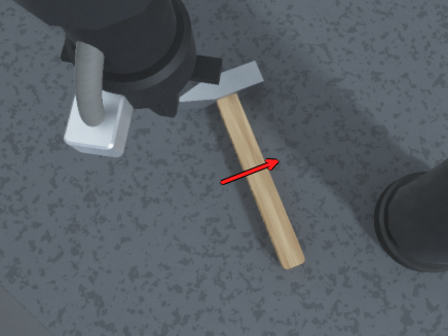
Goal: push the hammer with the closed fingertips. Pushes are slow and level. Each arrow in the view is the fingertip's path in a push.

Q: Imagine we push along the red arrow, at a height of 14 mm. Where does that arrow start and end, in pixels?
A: From (222, 182) to (276, 161)

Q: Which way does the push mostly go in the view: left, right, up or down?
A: right

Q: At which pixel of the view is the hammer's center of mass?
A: (229, 97)

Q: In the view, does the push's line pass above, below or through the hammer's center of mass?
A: Below it

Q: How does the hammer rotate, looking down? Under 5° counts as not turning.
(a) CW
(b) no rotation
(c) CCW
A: c
